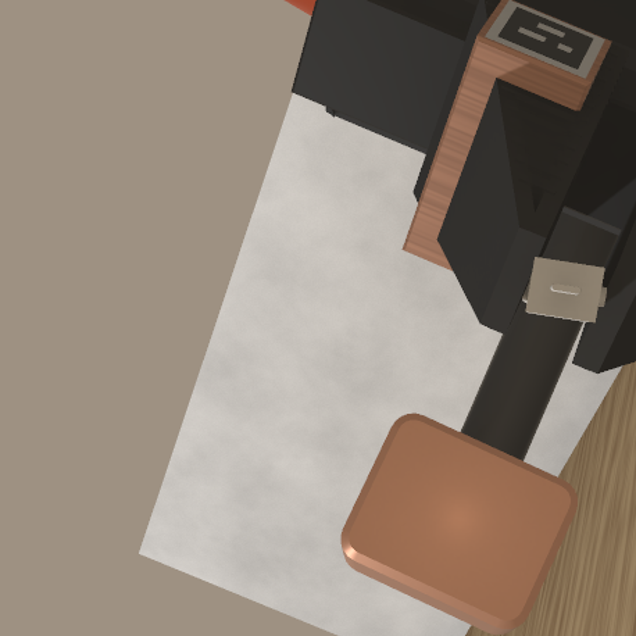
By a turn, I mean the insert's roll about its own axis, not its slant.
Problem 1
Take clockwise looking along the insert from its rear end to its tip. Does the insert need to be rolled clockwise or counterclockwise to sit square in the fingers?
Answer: Counterclockwise
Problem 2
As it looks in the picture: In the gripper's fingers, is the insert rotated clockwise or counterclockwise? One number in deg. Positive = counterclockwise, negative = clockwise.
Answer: 14
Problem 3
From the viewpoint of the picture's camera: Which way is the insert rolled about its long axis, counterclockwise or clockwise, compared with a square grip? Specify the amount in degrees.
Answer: 14° counterclockwise
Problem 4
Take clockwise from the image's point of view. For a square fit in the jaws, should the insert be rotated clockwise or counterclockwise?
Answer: Clockwise
